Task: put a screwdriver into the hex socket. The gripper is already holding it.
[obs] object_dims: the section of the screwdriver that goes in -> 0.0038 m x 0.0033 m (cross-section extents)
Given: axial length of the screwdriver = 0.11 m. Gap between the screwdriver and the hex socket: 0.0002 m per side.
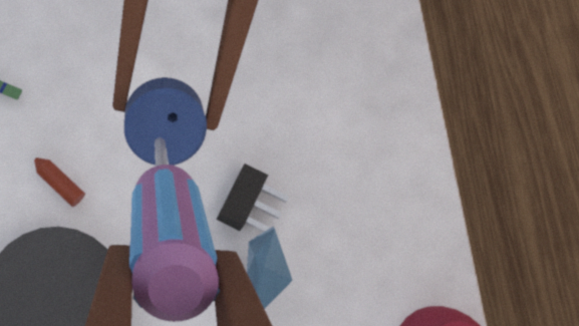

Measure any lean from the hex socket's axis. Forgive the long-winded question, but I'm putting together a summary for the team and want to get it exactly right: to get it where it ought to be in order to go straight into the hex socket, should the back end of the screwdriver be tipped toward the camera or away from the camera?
Away
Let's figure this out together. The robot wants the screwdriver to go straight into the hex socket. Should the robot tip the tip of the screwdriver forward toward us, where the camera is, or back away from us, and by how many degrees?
Forward toward us, 7 degrees.
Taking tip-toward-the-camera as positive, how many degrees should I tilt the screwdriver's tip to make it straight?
7 degrees
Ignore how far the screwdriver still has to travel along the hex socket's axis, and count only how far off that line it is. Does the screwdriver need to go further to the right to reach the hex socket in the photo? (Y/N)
Y
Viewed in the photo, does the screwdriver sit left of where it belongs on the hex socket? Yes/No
Yes
